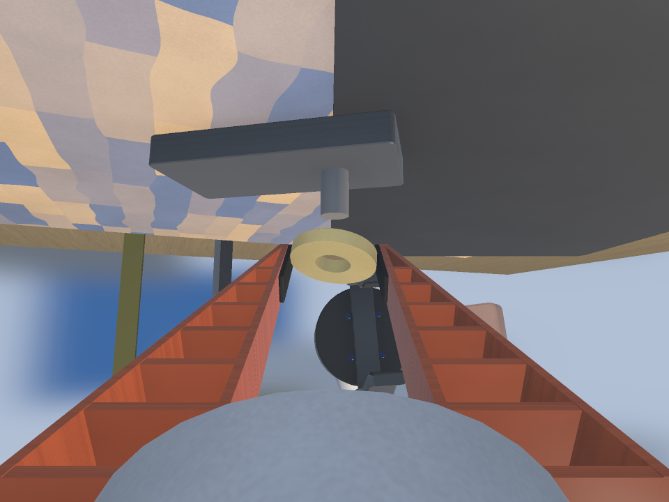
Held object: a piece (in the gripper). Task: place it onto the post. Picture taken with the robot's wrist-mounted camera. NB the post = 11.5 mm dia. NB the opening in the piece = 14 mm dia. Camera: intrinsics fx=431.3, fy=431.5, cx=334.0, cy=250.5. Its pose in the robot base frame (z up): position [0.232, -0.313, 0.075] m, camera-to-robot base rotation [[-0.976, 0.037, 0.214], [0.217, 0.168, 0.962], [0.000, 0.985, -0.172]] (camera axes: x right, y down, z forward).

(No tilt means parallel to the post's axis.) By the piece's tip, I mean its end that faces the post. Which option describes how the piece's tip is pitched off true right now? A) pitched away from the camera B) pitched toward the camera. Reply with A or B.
A

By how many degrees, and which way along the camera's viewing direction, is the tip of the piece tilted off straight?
20° away from the camera

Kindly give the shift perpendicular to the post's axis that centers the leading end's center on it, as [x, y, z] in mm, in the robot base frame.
[0.0, -0.2, 0.0]

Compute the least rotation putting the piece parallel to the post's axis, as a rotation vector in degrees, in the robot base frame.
[-21, -2, 0]

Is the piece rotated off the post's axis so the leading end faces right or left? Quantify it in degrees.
right, 7 deg

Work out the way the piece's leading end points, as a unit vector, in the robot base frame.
[-0.04, 0.36, -0.93]
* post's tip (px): [334, 216]
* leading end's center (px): [334, 251]
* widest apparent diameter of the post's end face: 28 px
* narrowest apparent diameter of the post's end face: 7 px
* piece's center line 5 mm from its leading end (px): [333, 262]
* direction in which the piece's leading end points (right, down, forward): [0.12, -0.86, 0.50]
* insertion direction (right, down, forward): [0.00, -0.99, 0.17]

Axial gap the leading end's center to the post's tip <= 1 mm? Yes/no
no
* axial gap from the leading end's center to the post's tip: 14.4 mm
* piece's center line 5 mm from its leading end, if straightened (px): [334, 263]
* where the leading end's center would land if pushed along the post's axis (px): [334, 216]
